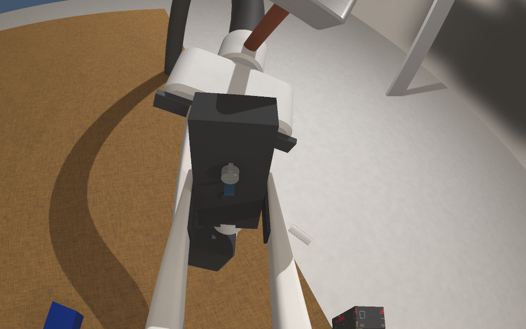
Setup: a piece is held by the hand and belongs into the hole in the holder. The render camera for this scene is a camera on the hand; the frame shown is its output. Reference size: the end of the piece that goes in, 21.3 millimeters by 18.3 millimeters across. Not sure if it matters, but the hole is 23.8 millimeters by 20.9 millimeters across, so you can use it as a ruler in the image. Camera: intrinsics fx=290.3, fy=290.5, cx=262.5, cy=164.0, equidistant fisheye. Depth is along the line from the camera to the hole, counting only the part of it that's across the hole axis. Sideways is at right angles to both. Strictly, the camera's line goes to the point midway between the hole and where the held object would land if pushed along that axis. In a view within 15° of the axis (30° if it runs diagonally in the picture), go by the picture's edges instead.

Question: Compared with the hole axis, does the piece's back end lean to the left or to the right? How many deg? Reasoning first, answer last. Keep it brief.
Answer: Tip at [228, 222]
50 mm back along its center line: [231, 164]
If it were straight, that would be at [266, 171]
The difference has a component of 33.3 px to the left
At about 2.3 px/mm, that's 33.3 / 2.3 = 14.5 mm
Its back end leans asin(14.5 / 50) = 17° that way, so its tip points to the right
So: left, 17 degrees
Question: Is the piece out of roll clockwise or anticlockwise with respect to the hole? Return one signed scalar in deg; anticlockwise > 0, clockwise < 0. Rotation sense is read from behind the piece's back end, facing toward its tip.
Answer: +3
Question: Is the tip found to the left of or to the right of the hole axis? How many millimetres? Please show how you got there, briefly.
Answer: Tip at [228, 222], hole at [211, 222]
Gap along the axis ≈ 7.4 mm
Pushed straight in, it lands at [224, 228]
Its miss has a component of 13.9 px to the right
Scale that way ≈ 1.71 px/mm
Offset = 13.9 / 1.71 = 8.1 mm
So: right, 8.1 mm
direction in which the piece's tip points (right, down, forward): [-0.12, 0.66, 0.74]
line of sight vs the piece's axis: 30 degrees
